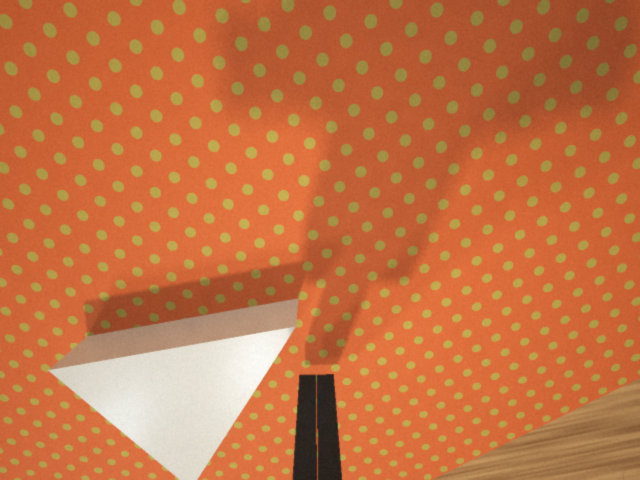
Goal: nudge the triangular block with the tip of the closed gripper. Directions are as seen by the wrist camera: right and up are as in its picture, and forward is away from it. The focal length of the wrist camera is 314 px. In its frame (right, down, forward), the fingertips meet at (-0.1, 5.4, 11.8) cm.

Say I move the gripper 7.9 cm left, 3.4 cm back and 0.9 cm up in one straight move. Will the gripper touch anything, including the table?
Yes

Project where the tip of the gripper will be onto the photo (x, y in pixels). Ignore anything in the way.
(20, 409)

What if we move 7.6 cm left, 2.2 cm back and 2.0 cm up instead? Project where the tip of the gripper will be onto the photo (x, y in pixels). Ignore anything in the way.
(66, 350)

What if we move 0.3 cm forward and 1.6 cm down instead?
(316, 422)

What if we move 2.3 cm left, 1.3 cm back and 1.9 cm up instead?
(245, 344)

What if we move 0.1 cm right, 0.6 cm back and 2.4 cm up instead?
(318, 324)
